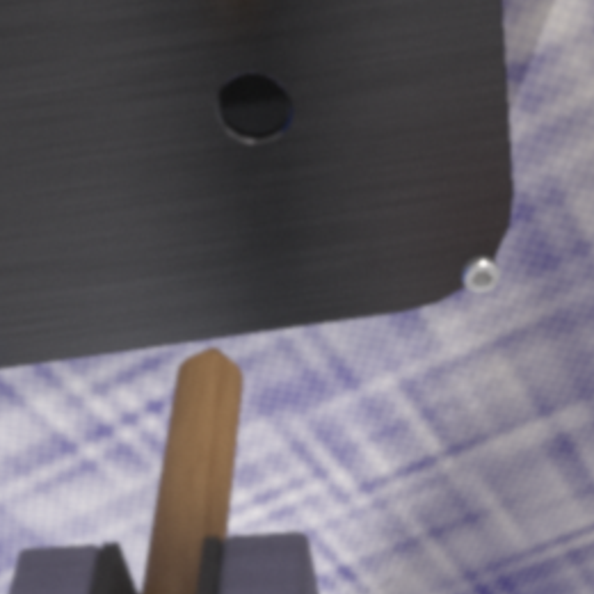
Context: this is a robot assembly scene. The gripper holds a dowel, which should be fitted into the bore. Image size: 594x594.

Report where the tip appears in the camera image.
(213, 352)

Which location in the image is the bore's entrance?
(254, 108)

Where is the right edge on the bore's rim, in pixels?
(290, 112)

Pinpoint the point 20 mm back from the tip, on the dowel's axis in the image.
(195, 489)

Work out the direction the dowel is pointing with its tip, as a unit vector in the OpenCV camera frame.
[-0.04, -0.74, 0.67]

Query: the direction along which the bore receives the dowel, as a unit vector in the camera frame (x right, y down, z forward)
[-0.08, -0.74, 0.67]

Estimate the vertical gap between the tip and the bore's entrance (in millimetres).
39.9

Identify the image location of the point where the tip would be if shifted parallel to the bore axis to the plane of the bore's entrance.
(226, 154)

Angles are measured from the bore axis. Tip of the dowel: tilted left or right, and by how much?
Right by 3°

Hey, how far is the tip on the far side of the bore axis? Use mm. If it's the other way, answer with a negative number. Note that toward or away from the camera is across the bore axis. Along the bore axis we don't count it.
+6.7

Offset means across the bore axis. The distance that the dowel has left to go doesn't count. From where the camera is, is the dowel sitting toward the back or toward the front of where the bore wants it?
back
